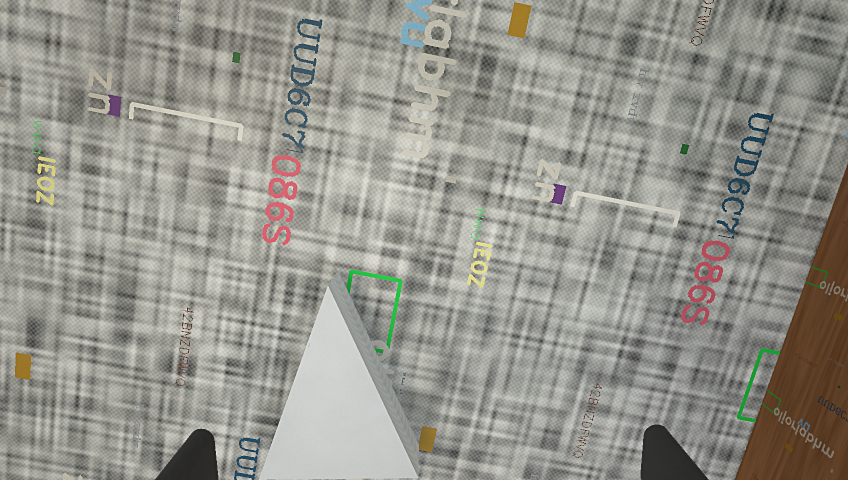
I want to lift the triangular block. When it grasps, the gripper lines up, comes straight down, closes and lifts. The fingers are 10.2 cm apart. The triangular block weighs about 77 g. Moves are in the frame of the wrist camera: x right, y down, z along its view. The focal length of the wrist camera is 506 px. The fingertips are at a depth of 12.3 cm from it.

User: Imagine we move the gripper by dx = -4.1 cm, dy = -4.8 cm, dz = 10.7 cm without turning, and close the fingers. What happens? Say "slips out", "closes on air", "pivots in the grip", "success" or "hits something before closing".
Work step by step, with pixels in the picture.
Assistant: Open fingertips: [223, 249] and [448, 247]
Their height above the table: 0.6 cm
Way in: clear.
Between the pads: nothing. They close 0.4 cm to the side of it.
Answer: closes on air
